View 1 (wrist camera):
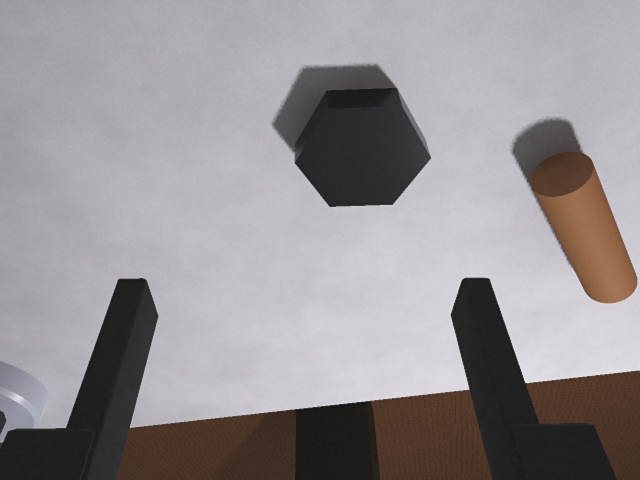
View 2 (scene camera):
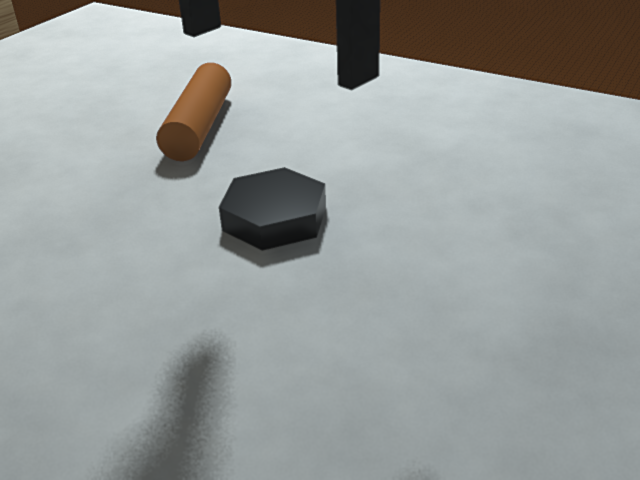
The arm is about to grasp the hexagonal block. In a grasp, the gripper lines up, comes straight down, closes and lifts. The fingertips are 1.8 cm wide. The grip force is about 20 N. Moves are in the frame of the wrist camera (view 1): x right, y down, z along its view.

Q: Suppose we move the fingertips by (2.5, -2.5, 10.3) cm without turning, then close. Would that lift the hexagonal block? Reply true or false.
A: false

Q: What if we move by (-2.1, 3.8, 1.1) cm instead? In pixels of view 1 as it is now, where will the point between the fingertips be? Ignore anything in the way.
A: (239, 414)

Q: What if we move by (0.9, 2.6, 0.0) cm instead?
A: (335, 386)
